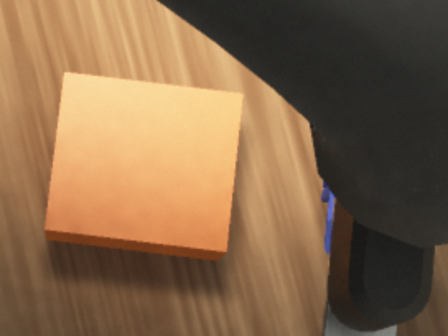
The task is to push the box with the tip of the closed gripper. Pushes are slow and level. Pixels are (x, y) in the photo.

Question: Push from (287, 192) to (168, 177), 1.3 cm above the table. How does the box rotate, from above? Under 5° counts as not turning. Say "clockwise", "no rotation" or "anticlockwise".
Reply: no rotation
